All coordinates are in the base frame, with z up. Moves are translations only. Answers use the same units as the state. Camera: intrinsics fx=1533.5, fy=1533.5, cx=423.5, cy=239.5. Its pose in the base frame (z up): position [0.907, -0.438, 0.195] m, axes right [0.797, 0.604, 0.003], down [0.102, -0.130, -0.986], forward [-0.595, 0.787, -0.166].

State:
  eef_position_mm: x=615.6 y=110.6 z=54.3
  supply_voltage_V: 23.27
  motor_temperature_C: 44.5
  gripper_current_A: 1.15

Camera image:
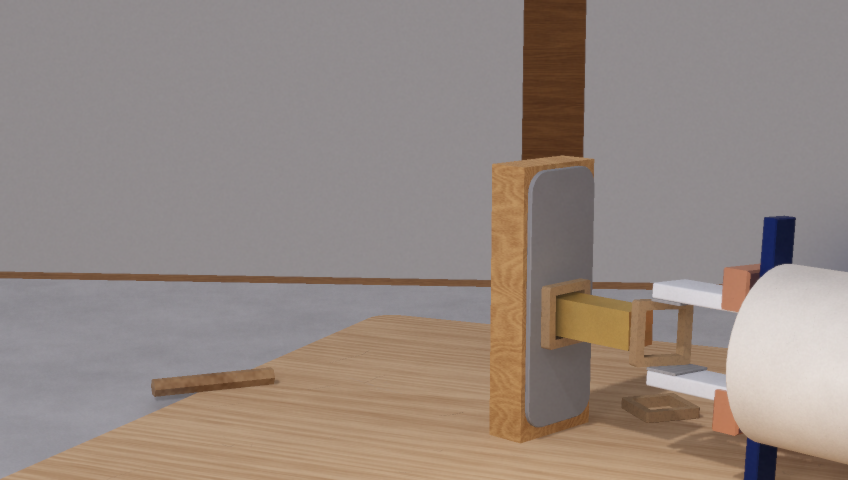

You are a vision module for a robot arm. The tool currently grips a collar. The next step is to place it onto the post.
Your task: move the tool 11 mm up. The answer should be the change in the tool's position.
x=0.0 y=0.0 z=11.0

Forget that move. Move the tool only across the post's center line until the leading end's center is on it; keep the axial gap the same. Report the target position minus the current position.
x=-0.1 y=-0.9 z=0.0
